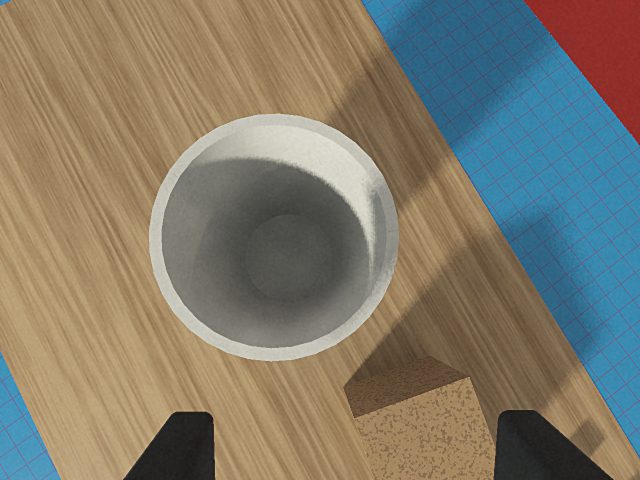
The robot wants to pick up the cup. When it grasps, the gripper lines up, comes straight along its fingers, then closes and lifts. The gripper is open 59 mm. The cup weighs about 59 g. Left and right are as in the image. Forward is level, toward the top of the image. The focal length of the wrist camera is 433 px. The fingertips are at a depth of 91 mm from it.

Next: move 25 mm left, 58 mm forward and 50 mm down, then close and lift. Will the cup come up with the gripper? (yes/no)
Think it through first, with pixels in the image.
Open fingertips: (177, 222) and (351, 223)
Their height above the table: 69 mm
Way in: a finger hits the cup at (378, 272).
Answer: no
